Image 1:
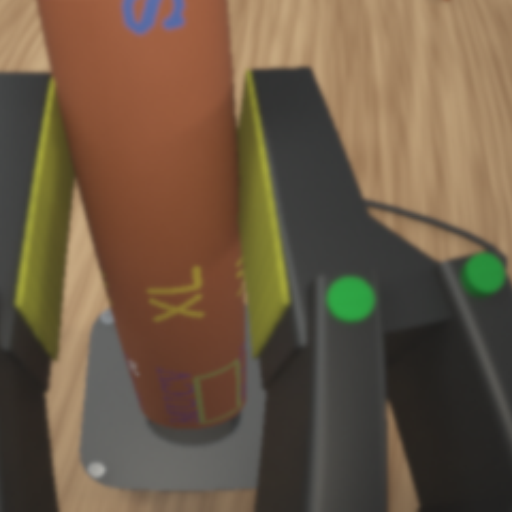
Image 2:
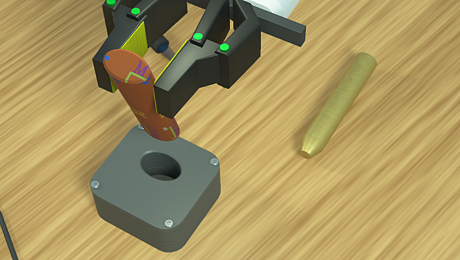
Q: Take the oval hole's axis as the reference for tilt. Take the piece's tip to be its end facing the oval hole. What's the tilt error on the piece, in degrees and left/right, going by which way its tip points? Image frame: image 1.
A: 6.0° right
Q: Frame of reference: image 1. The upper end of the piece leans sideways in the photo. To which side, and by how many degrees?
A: Left, 6.0°
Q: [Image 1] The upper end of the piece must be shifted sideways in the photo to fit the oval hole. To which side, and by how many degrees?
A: Right, 6.0°
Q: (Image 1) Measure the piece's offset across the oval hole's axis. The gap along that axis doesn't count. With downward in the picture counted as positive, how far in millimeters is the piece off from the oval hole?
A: +2 mm
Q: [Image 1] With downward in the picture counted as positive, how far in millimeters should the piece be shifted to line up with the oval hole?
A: -2 mm
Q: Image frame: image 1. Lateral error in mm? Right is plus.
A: -2 mm
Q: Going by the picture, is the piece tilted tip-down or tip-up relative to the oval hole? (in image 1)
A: tip-down
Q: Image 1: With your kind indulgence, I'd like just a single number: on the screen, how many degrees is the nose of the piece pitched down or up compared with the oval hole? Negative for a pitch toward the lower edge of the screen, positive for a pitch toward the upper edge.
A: -19.0°
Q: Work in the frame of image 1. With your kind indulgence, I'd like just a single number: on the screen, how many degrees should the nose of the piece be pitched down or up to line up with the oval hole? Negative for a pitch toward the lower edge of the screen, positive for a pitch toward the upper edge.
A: +19.0°
